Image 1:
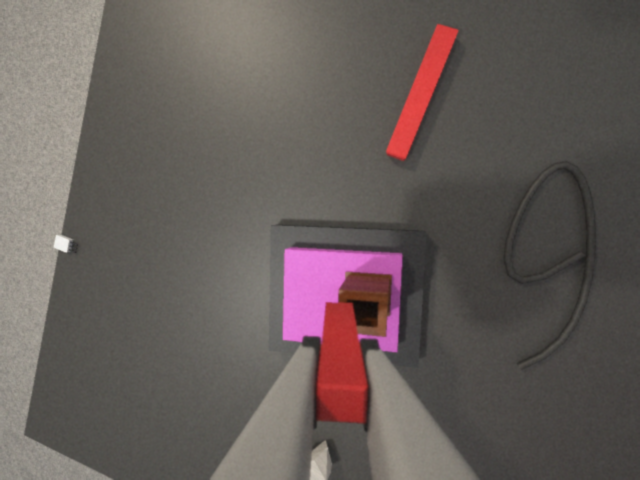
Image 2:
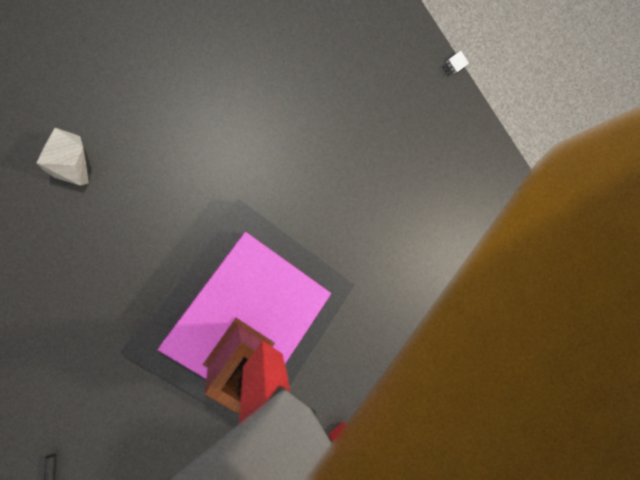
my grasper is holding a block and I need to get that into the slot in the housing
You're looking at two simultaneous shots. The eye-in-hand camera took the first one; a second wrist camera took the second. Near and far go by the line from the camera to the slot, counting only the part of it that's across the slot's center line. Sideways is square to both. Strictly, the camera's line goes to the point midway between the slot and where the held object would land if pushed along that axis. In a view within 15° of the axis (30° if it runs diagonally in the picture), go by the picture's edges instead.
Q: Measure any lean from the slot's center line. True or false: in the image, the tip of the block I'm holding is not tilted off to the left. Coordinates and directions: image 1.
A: False

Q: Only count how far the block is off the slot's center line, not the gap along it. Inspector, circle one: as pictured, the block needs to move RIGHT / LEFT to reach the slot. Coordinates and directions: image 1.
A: Right

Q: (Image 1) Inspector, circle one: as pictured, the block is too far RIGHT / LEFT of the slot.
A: Left
